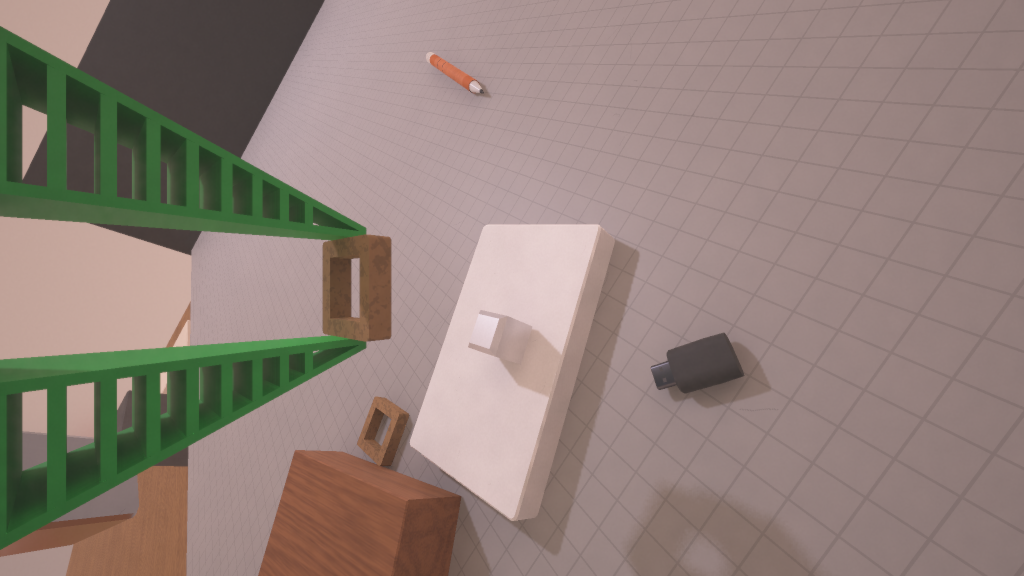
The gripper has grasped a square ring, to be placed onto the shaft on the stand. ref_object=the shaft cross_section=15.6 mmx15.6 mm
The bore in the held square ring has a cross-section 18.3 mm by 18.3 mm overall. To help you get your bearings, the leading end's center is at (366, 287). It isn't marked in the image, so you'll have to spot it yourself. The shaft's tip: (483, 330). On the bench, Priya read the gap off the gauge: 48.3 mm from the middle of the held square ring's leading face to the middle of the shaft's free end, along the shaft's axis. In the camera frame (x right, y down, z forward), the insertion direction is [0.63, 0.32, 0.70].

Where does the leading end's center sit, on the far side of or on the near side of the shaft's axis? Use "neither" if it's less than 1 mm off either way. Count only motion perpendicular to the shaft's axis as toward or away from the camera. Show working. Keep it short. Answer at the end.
Leading end at (366, 287), shaft at (483, 330)
Gap along the axis ≈ 48.3 mm
Pushed straight on, it lands at (478, 328)
Its miss has a component of 6.0 px to the far side
Scale that way ≈ 1.78 px/mm
Offset = 6.0 / 1.78 = 3.4 mm
Final answer: Far side
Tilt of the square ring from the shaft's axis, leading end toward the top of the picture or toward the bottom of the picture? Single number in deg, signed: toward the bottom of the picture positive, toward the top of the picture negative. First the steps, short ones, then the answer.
Leading end at (366, 287)
10 mm back along its center line: (332, 287)
If it were straight, that would be at (334, 276)
The difference has a component of 11.5 px toward the bottom of the picture
At about 3.61 px/mm, that's 11.5 / 3.61 = 3.2 mm
Its tail end leans asin(3.2 / 10) = 19° that way, so its leading end points toward the top of the picture
Final answer: -19
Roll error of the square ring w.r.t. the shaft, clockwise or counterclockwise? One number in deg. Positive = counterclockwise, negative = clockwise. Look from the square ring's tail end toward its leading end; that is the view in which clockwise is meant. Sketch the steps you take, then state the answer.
Across its leading end, its midline runs from (366, 240) to (366, 335)
Matched to the shaft, that would run from (369, 240) to (363, 334)
So it's rolled about 7° counterclockwise
Final answer: 7
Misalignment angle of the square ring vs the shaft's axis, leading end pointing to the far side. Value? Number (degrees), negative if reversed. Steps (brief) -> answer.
Leading end at (366, 287)
10 mm back along its center line: (332, 287)
If it were straight, that would be at (334, 276)
The difference has a component of 0.9 px to the near side
At about 1.45 px/mm, that's 0.9 / 1.45 = 0.6 mm
Its tail end leans asin(0.6 / 10) = 3° that way, so its leading end points to the far side
Final answer: 3
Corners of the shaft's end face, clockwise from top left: (478, 313), (499, 318), (489, 349), (469, 342)
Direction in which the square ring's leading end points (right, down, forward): [0.66, 0.00, 0.75]
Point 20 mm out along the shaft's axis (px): (444, 316)
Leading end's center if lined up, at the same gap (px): (371, 290)
